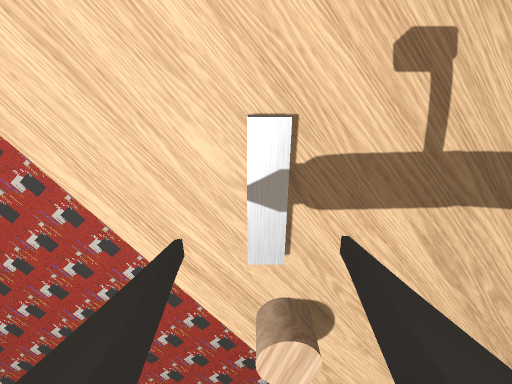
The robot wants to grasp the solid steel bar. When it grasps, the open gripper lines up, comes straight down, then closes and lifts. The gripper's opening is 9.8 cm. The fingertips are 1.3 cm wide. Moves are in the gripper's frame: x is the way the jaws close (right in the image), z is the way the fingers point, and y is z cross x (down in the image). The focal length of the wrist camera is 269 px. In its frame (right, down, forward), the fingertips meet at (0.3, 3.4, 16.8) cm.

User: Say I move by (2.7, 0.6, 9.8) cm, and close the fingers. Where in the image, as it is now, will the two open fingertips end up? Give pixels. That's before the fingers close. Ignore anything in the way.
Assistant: (238, 196) and (339, 193)

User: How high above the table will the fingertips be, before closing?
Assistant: 0.7 cm

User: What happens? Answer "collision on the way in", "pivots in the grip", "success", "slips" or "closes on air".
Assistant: success
